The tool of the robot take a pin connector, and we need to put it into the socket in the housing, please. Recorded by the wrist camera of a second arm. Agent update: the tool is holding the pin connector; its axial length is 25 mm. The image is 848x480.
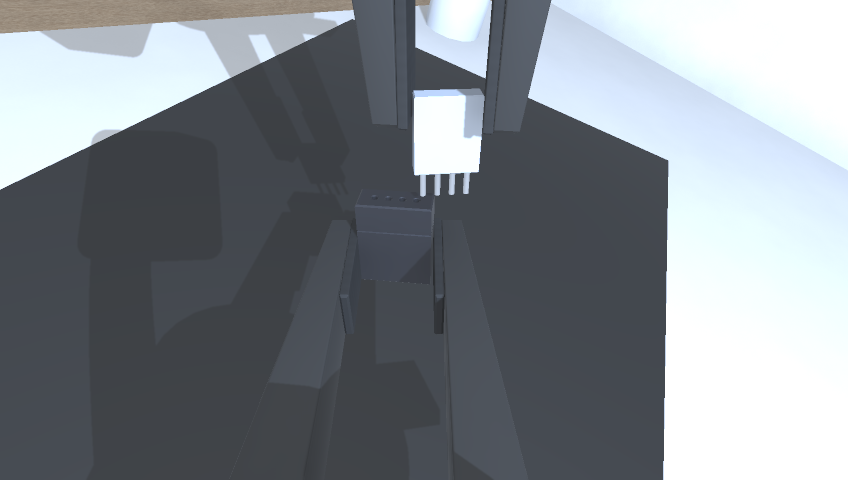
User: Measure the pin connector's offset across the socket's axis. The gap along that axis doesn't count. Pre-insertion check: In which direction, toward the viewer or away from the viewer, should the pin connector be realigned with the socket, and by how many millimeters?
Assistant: Away from the viewer, 1.3 mm
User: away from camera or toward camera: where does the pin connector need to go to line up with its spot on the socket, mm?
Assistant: away from camera, 1.3 mm
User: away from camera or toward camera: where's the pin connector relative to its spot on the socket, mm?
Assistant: toward camera, 1.3 mm
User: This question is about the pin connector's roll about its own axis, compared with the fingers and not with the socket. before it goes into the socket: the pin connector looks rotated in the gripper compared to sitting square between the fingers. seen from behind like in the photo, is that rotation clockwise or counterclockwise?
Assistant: counterclockwise
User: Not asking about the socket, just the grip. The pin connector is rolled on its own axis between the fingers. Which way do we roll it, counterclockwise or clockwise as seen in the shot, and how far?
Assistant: Clockwise, 12.6°
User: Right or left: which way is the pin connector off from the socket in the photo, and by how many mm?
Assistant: Right, 12.0 mm
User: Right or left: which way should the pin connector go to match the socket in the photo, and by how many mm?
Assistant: Left, 12.0 mm
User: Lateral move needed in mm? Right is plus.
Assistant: -12.0 mm
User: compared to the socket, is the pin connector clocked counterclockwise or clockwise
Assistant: counterclockwise
